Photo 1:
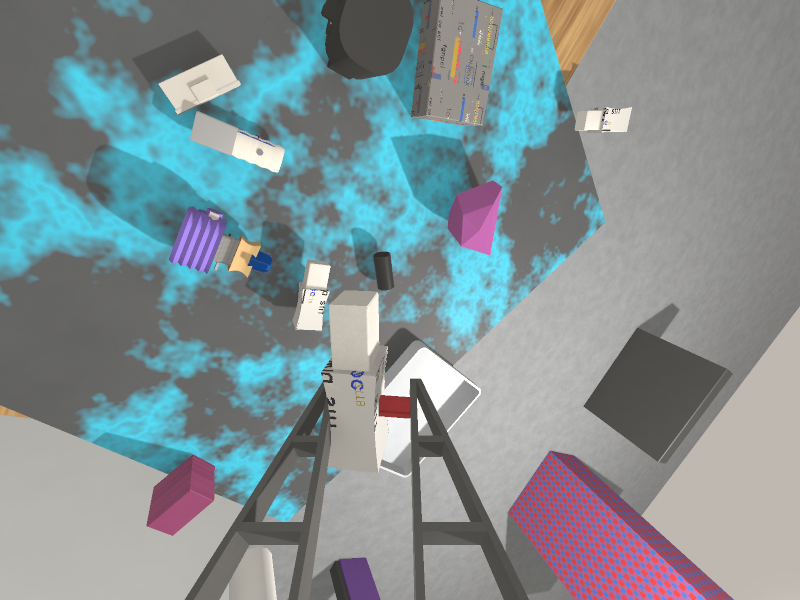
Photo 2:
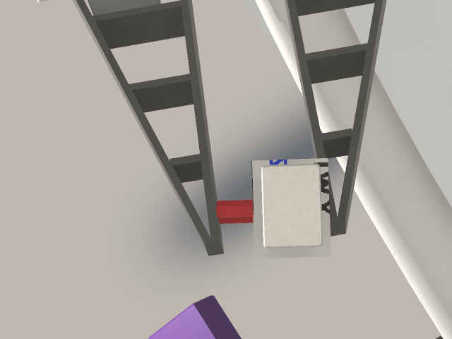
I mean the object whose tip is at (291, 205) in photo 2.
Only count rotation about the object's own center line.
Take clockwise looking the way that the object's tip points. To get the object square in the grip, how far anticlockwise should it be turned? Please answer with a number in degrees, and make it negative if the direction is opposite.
-8
